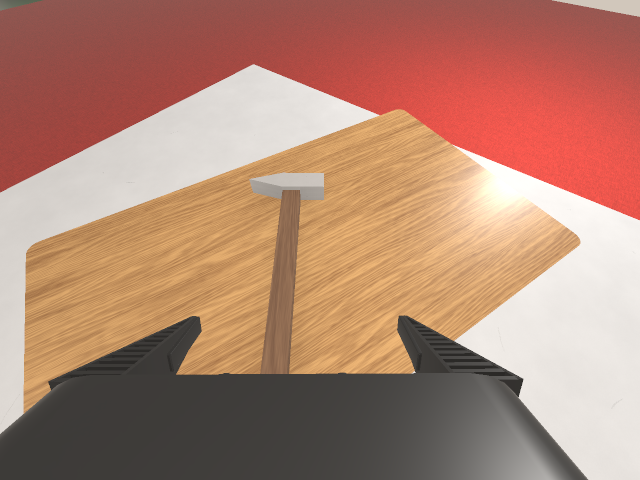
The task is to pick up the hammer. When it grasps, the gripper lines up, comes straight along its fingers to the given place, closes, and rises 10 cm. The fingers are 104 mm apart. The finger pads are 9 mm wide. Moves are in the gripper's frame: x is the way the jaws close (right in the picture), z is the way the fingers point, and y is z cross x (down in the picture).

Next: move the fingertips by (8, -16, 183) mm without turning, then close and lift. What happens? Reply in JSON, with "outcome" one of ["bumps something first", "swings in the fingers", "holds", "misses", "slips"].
{"outcome": "swings in the fingers"}

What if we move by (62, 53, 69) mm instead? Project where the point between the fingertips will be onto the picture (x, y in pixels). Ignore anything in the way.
(380, 329)

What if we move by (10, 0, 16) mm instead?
(318, 306)
